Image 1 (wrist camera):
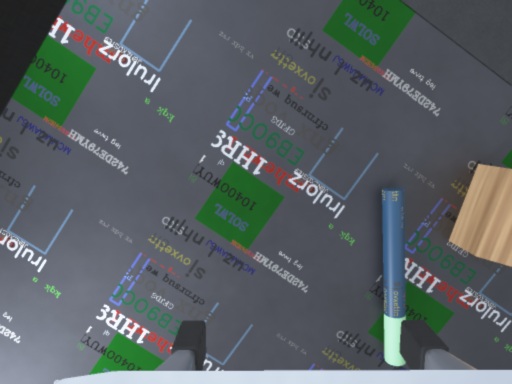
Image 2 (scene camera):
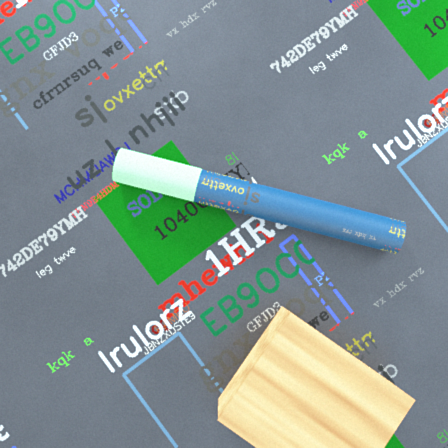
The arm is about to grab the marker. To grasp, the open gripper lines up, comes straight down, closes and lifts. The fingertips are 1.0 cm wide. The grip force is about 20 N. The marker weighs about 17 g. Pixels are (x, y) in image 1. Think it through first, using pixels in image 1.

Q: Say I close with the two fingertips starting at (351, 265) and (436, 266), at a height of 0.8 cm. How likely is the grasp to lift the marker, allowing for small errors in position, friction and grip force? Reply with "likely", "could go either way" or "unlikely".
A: Way in: clear.
The fingers overlap it by 0.8 cm from their tips.
Width at the pads: 1.6 cm
Once gripped, the pads press on it about 5° from head-on.
Weight: about 17 g
Center of mass: (394, 278), 1.0 cm horizontally from the middle of where it's gripped
The pads can hold that.
Answer: likely
